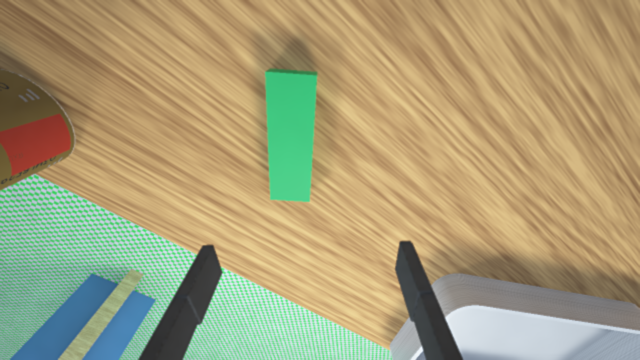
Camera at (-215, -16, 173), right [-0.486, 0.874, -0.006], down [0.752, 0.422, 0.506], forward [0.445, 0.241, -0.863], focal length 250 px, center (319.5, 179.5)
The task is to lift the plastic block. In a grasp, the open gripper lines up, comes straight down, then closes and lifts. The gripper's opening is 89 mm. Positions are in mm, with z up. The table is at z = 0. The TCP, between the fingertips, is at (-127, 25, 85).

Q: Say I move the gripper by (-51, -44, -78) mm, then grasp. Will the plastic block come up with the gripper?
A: Yes
